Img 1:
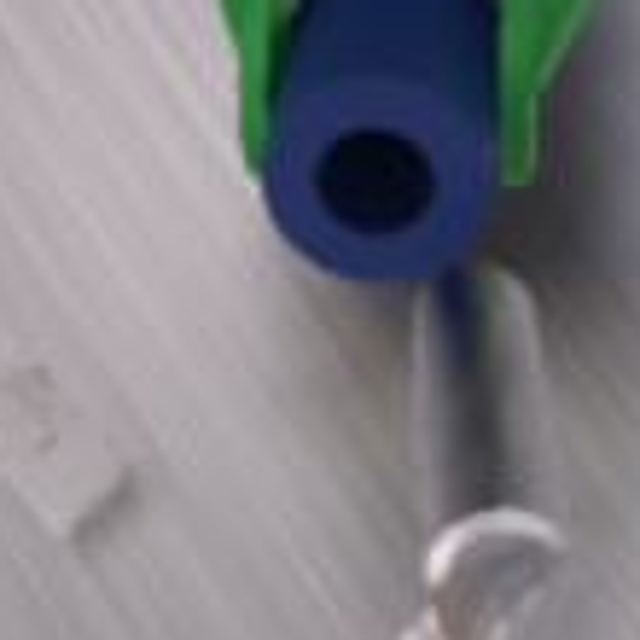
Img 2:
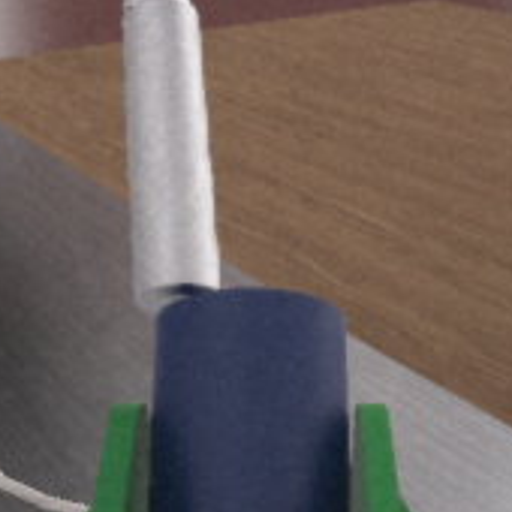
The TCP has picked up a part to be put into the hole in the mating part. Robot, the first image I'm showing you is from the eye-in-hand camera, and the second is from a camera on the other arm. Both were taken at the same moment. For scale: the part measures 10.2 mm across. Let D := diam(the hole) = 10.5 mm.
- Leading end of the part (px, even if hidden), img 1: [471, 312]
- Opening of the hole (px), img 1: [374, 182]
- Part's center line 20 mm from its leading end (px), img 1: [485, 427]
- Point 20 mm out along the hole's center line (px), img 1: [352, 300]
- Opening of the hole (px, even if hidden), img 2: [250, 324]
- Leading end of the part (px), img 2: [179, 306]
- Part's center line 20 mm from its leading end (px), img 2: [168, 153]
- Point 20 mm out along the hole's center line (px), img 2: [251, 161]
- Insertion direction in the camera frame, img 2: [-0.01, 0.83, -0.56]
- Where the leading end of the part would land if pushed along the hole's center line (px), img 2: [177, 353]
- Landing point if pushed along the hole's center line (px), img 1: [474, 278]

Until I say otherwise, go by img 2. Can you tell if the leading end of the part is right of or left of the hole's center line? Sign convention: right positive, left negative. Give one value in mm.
-7.9

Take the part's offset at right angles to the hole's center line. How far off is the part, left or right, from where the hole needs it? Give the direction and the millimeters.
7.9 mm left

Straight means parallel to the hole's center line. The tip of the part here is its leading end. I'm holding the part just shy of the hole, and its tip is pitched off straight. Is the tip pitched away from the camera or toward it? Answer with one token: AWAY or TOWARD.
AWAY

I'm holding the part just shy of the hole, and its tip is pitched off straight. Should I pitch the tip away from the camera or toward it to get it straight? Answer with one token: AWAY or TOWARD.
TOWARD

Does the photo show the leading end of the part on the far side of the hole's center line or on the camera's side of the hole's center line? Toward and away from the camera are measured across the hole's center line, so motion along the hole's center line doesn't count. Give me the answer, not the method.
Far side

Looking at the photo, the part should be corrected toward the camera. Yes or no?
Yes

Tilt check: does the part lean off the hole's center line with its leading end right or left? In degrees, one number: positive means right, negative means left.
6

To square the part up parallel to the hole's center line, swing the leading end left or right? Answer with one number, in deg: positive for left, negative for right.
6

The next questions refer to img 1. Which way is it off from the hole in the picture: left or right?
Right

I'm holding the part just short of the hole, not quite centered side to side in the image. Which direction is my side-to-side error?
Rightward.
